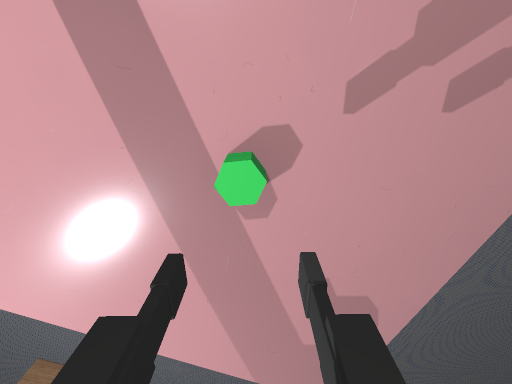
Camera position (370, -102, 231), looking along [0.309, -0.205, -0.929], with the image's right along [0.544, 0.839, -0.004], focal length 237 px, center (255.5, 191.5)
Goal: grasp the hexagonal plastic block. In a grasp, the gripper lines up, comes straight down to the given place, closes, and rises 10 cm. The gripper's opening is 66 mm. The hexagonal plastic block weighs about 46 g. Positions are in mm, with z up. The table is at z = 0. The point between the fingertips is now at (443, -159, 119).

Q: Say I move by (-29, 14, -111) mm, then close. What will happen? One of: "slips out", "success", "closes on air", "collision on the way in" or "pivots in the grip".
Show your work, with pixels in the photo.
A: Open fingertips: (209, 165) and (277, 164)
Their height above the table: 8 mm
Way in: clear.
The fingers overlap it by 27 mm from their tips.
Width at the pads: 45 mm
Once gripped, the pads press on it about 10° from head-on.
Weight: about 46 g
Center of mass: (241, 177), 11 mm horizontally from the middle of where it's gripped
The pads can hold that.
Answer: success

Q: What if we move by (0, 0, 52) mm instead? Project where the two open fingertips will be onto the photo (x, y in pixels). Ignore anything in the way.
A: (148, 359) and (320, 358)

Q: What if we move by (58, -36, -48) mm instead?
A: (210, 295) and (285, 294)
